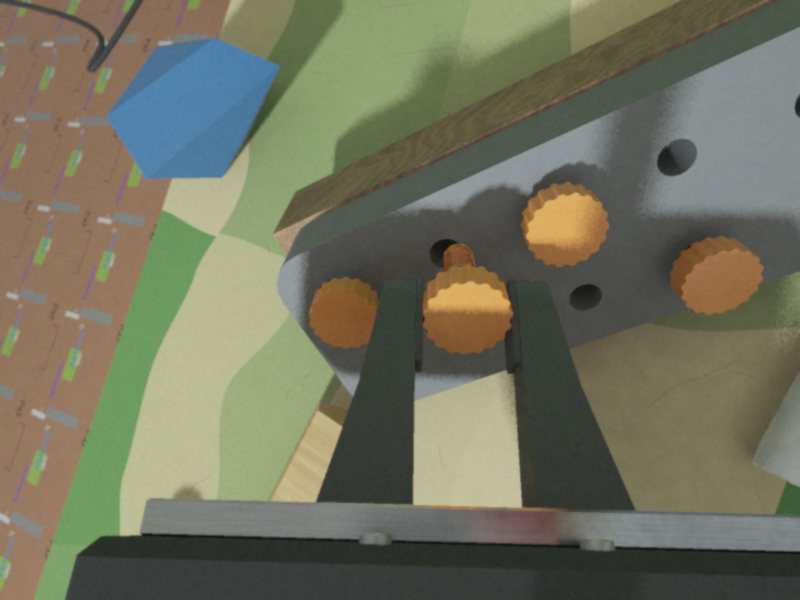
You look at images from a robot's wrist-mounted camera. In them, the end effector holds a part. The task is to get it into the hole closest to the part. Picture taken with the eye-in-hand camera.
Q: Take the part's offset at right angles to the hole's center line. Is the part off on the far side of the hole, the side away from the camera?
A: No

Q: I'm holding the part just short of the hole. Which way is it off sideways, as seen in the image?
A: Right.

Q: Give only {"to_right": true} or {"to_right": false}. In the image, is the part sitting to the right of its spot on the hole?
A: {"to_right": true}

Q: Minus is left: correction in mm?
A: -3 mm
